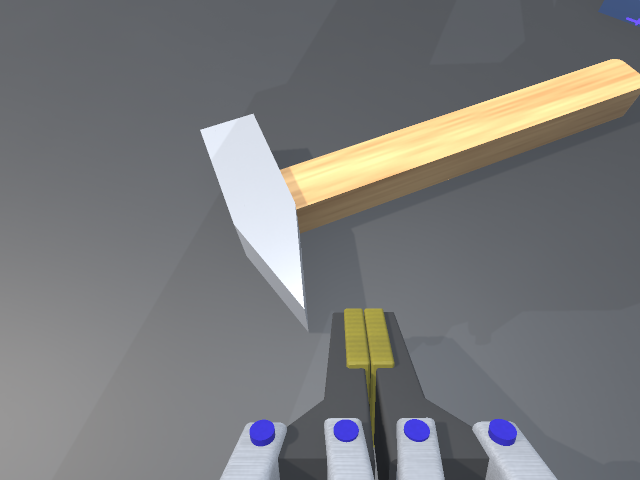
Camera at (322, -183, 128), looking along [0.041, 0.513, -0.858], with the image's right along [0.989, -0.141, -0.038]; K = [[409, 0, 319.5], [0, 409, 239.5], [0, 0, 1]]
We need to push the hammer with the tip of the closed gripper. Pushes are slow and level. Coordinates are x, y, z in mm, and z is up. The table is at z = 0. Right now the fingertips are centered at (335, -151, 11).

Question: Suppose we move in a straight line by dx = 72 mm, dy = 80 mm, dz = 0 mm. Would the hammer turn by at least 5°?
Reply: Yes.

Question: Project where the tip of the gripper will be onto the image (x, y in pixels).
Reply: (502, 121)

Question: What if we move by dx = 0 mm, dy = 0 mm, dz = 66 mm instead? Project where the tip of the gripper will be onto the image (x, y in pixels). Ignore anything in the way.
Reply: (386, 218)
